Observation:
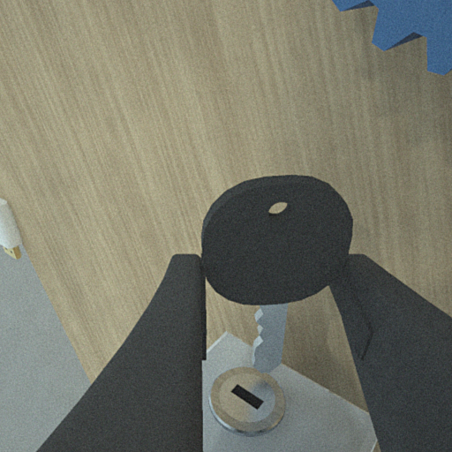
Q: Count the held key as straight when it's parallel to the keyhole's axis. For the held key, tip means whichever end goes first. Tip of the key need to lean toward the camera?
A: Yes
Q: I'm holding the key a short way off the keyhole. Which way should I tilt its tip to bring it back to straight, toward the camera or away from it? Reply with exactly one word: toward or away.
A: toward
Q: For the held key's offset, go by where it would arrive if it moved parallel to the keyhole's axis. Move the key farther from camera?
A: No
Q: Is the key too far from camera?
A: Yes
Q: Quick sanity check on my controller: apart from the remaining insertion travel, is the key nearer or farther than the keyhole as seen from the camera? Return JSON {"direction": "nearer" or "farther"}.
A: {"direction": "farther"}
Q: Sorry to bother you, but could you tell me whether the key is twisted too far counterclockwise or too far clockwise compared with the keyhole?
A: Counterclockwise
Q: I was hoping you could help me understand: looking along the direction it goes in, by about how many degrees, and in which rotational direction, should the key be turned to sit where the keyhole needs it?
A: 43° clockwise
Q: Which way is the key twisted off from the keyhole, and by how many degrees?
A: Counterclockwise, 43°
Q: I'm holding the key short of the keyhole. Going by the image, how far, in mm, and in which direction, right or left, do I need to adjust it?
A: 3.4 mm, left
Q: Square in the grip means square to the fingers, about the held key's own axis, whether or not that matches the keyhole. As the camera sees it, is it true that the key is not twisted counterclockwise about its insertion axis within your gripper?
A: No
